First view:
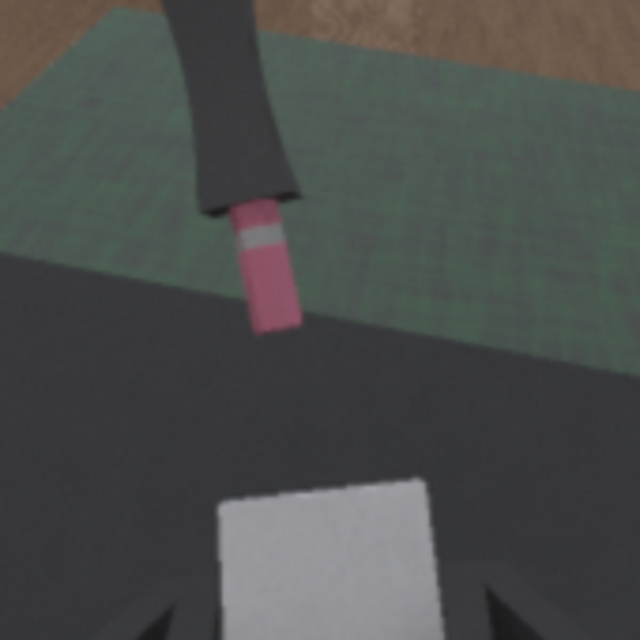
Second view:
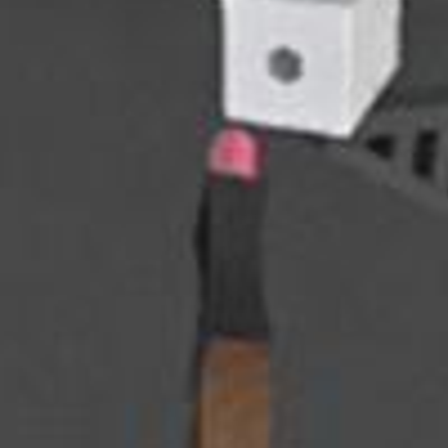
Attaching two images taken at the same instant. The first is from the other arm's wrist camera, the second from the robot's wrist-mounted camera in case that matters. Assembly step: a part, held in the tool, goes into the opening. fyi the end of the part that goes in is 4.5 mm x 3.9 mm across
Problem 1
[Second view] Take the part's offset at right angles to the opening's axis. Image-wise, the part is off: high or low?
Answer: Low
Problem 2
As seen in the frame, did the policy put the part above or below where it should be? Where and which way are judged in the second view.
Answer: Below
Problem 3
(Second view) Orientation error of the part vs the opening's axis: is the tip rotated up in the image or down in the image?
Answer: Up
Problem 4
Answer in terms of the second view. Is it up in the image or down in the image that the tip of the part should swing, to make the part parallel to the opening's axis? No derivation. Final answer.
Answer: Down
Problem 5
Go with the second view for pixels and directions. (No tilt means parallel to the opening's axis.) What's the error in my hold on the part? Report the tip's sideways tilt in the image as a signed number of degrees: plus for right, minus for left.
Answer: -19°
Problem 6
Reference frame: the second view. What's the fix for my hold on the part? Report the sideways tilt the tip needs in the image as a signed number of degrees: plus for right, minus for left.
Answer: 19°
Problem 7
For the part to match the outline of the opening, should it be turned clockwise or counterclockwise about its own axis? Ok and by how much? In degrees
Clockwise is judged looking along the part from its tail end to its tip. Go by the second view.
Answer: Can't tell exactly from this view: somewhere between 7° clockwise and 22° counterclockwise. A closer look or another angle would help.
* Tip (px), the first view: (278,329)
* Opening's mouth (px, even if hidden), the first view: (322,511)
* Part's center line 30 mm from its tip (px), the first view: (212,18)
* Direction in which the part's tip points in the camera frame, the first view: [0.22, 0.97, -0.08]
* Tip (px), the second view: (232,143)
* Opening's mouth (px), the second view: (284,65)
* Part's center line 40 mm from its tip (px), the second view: (226,406)
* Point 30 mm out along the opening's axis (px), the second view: (187,173)
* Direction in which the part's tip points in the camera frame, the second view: [-0.12, -0.60, 0.79]
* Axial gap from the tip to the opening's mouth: 17.1 mm
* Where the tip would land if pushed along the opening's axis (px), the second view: (284,85)
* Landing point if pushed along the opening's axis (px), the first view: (291,515)
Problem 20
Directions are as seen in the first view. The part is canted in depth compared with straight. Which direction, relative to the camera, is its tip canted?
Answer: Away from the camera
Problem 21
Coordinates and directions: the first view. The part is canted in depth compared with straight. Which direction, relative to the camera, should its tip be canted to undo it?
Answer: Toward the camera
